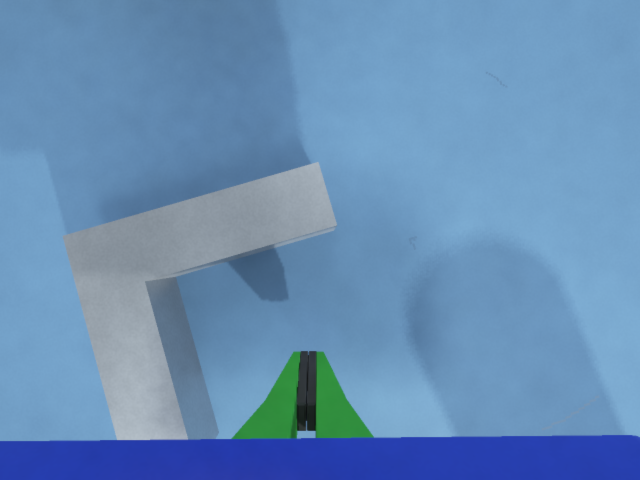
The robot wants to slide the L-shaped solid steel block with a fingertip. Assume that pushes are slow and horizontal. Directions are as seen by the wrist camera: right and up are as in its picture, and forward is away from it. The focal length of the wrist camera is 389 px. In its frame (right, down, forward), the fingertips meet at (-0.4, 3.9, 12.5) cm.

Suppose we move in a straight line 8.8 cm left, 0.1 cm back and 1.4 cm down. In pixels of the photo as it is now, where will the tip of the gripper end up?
(34, 405)

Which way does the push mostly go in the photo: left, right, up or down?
left

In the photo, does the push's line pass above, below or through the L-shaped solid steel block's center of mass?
Below it

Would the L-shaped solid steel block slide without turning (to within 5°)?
No

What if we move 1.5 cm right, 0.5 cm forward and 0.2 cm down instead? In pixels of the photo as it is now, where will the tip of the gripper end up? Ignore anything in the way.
(353, 362)

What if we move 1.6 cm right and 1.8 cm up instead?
(356, 305)
